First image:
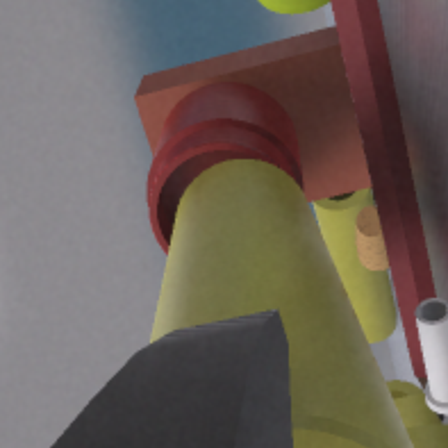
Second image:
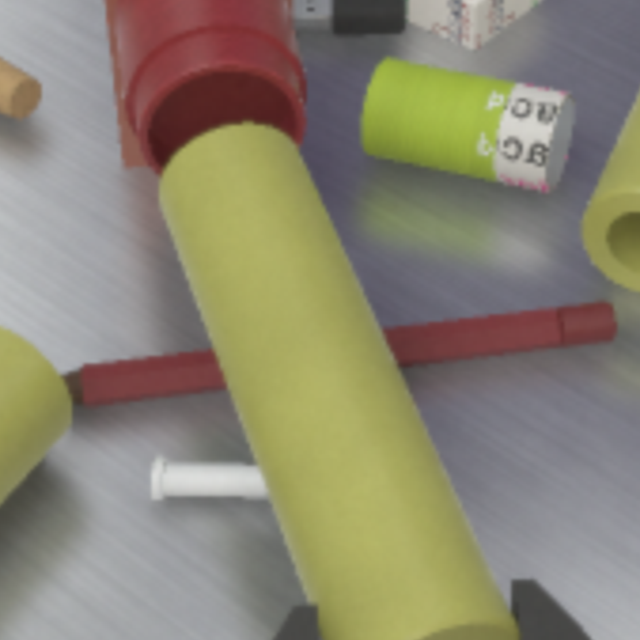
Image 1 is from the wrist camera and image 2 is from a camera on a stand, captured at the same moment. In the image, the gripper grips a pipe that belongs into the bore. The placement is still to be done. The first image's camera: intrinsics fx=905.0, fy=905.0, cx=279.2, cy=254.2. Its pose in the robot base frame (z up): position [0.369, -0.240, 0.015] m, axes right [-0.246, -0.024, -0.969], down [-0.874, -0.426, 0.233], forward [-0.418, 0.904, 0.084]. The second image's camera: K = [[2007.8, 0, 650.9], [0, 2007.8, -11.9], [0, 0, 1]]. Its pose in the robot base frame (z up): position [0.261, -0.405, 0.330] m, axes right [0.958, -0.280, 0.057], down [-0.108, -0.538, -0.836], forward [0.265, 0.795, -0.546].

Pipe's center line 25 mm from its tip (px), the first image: [246, 253]
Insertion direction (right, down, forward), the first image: [-0.02, -0.43, 0.90]
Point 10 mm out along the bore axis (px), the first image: [222, 229]
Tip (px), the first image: [243, 226]
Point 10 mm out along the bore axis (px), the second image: [228, 157]
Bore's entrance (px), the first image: [223, 213]
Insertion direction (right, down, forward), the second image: [-0.28, -0.54, 0.79]
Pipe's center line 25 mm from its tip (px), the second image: [261, 254]
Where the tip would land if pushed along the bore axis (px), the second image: [225, 150]

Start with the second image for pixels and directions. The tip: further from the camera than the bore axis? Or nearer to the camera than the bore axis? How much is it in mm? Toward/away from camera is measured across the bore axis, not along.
Further, 5.4 mm

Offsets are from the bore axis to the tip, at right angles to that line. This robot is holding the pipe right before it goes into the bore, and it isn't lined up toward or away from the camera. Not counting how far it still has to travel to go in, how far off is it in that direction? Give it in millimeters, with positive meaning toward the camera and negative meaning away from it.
-5.4 mm
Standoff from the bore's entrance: 11.4 mm
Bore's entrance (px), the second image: [223, 131]
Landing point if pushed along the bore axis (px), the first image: [244, 208]

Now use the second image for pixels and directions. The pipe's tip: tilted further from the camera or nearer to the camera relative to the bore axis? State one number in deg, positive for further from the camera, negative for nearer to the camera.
-5

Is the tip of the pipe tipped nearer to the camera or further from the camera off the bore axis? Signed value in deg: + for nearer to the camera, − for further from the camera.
5
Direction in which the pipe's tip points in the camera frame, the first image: [-0.06, -0.27, 0.96]
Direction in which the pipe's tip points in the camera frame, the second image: [-0.42, -0.58, 0.70]
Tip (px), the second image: [230, 180]
